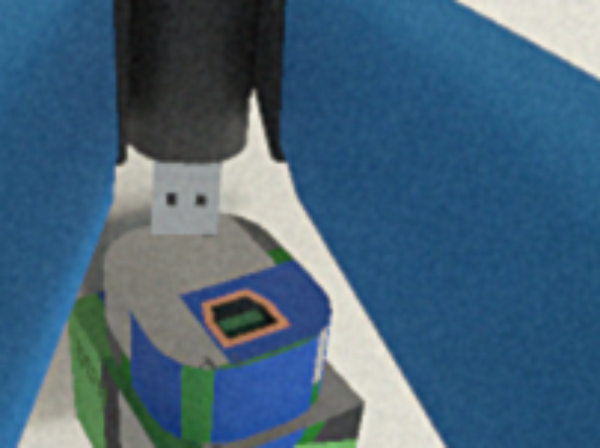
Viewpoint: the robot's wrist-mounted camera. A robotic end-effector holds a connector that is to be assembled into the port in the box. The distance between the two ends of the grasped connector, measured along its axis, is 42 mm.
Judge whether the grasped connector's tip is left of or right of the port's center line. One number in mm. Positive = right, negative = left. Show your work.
Tip at (182, 217), port at (241, 316)
Gap along the axis ≈ 23.0 mm
Pushed straight in, it lands at (180, 349)
Its miss has a component of 59.2 px left
Scale that way ≈ 6.99 px/mm
Offset = 59.2 / 6.99 = 8.5 mm
Answer: -8.5
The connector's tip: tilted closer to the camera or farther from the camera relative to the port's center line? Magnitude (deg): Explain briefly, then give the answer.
If it were straight, the connector would be seen about 55° from end-on
It's seen about 52° from end-on
Its tail end leans 55 - 52 = 3° closer to the camera, so its tip points farther from the camera
Answer: 3 degrees farther
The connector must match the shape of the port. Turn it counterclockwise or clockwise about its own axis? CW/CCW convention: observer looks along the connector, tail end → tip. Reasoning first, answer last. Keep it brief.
Across its tip, its midline runs from (151, 217) to (214, 218)
Matched to the port, that would run from (154, 225) to (211, 210)
So it's rolled about 24° clockwise
Answer: counterclockwise
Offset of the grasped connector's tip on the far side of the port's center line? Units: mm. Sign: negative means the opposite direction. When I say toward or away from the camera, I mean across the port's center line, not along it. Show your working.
Tip at (182, 217), port at (241, 316)
Gap along the axis ≈ 23.0 mm
Pushed straight in, it lands at (180, 349)
Its miss has a component of 35.4 px closer to the camera
Scale that way ≈ 4.6 px/mm
Offset = 35.4 / 4.6 = 7.7 mm
Answer: -7.7
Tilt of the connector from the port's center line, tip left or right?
left
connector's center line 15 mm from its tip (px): (188, 117)
